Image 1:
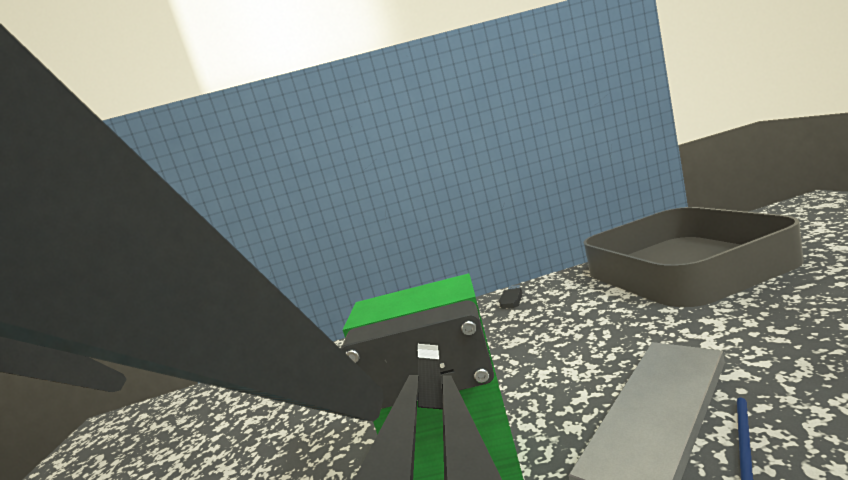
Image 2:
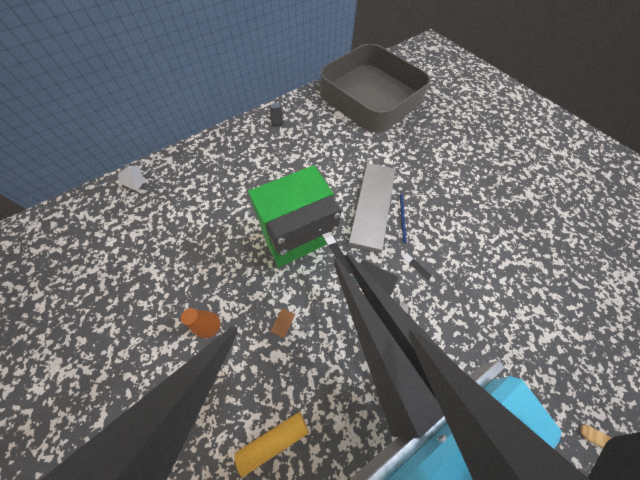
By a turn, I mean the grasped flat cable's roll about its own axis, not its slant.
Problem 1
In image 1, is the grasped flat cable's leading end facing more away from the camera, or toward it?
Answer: Away
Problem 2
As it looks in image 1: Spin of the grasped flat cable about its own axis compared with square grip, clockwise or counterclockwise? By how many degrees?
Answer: Clockwise, 6°
